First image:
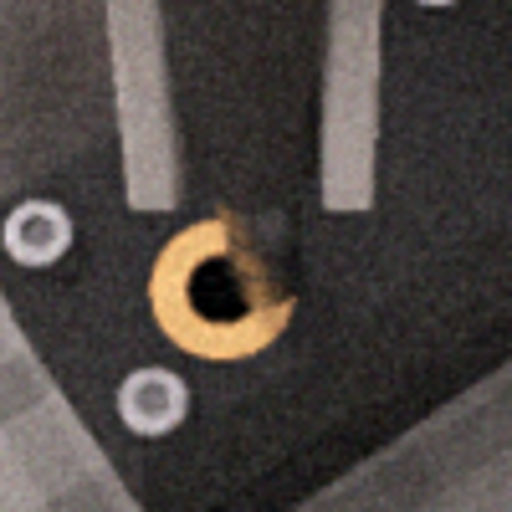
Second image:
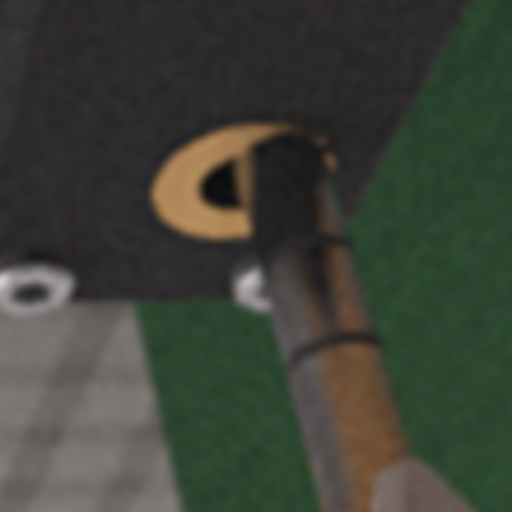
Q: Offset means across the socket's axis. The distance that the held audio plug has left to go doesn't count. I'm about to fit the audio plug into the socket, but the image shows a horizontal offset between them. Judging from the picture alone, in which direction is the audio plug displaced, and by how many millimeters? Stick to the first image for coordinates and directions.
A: Right, 4 mm.
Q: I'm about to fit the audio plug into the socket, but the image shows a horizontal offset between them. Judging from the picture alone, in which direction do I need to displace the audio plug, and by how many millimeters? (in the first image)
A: Left, 4 mm.
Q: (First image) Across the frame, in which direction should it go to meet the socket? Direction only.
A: left
